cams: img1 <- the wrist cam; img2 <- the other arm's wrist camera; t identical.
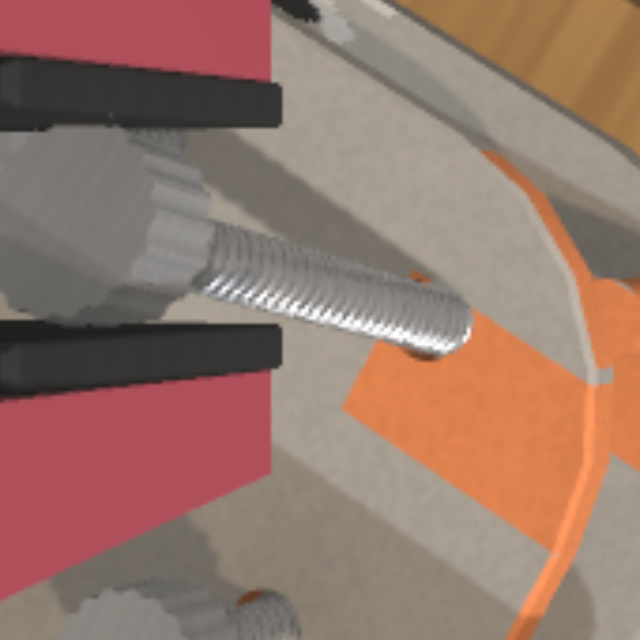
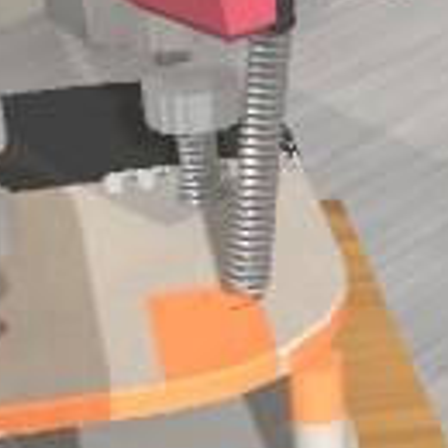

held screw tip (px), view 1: (446, 324)
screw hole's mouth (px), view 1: (426, 319)
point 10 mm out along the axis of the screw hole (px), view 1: (325, 327)
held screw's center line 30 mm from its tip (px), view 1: (97, 226)
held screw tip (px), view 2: (248, 286)
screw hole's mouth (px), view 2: (233, 295)
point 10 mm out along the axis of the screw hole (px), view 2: (224, 195)
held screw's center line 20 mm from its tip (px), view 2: (267, 72)
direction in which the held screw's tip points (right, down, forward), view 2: [-0.12, 0.94, 0.31]
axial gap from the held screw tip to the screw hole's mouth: 0.18 cm
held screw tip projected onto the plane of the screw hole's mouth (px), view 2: (249, 304)
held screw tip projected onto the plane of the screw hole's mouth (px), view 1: (462, 323)
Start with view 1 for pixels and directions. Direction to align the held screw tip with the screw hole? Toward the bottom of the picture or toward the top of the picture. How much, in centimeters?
up, 0.04 cm
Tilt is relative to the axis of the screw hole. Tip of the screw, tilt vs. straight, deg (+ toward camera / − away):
-1.5°
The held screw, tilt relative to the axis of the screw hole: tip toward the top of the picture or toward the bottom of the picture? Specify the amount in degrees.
down, 11.4°
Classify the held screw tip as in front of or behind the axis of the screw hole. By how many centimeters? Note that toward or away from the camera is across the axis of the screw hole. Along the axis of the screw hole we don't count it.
in front, 0.25 cm
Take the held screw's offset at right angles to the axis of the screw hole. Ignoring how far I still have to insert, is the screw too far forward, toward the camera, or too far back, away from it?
It's too far forward.
